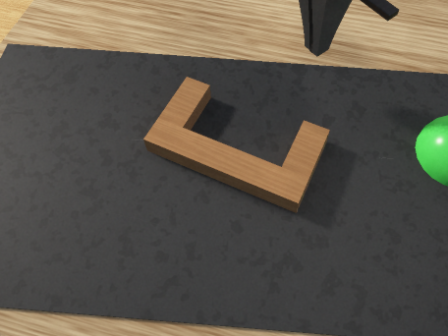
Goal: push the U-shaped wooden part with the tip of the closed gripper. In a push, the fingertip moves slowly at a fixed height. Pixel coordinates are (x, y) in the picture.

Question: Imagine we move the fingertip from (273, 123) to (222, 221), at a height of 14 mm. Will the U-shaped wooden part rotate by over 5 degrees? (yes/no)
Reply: yes
